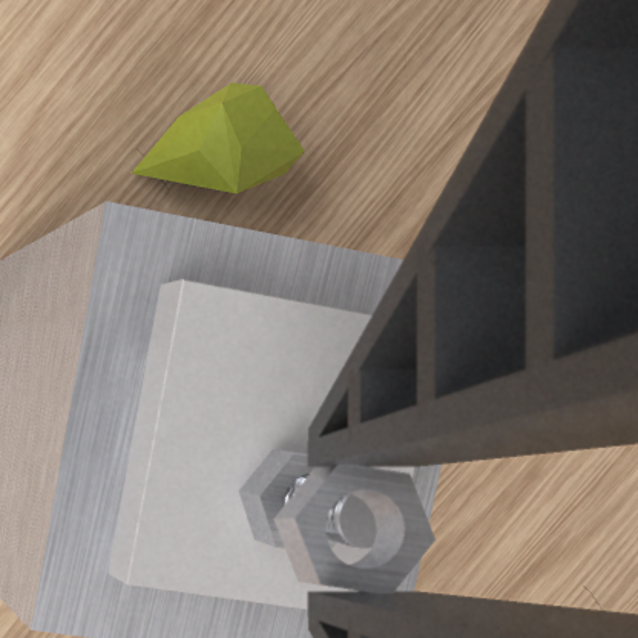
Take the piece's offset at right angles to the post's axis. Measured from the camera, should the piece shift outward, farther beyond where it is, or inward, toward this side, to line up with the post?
Outward
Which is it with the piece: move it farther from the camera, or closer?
Move it farther from the camera, 11 mm.
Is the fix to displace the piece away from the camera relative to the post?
Yes
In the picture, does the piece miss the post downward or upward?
It misses downward in the picture.
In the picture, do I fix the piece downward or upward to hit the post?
Fix it upward in the picture.
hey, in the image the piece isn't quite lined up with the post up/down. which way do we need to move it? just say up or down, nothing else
up
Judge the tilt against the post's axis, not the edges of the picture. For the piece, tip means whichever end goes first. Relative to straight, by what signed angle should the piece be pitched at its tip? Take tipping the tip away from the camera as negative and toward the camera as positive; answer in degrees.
+9°
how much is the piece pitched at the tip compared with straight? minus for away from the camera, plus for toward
-9°
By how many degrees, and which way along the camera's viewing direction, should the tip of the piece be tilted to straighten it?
9° toward the camera
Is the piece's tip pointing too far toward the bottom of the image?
Yes
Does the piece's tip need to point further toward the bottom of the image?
No
